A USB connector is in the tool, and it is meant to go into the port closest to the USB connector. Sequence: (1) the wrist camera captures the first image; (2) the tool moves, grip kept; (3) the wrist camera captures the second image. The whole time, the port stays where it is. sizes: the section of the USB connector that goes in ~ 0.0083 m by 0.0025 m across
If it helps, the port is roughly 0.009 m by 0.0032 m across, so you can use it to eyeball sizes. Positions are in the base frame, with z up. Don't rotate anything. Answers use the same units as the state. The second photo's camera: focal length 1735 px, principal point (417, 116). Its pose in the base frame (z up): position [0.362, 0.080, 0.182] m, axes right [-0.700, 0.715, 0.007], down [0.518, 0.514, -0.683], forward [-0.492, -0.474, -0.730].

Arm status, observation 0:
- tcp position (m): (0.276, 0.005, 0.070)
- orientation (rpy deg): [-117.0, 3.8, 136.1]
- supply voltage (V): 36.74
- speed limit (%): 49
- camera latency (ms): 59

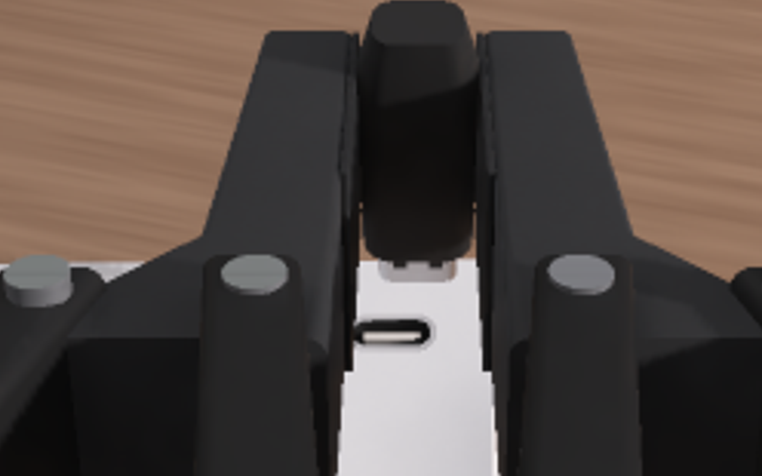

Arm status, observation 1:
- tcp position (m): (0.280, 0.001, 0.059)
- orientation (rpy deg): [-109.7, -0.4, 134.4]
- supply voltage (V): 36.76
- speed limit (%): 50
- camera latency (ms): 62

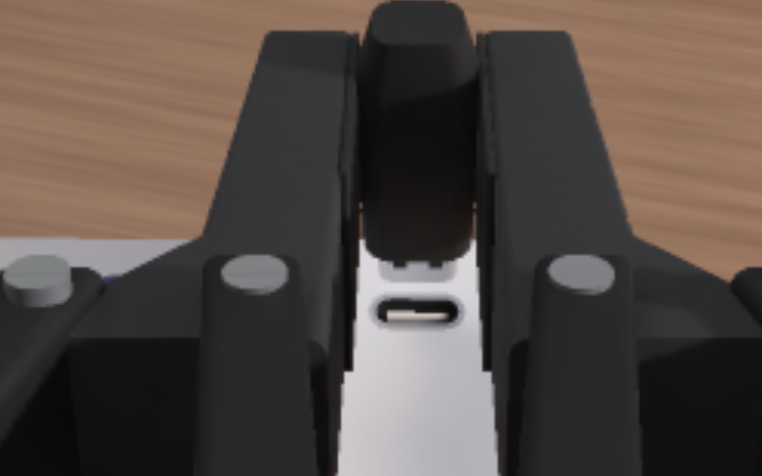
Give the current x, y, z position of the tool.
(0.280, 0.001, 0.059)

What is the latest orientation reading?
[-109.7, -0.4, 134.4]

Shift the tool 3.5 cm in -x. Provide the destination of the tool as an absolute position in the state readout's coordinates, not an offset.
(0.245, 0.001, 0.059)

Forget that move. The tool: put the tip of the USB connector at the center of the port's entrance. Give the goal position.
(0.280, 0.001, 0.052)
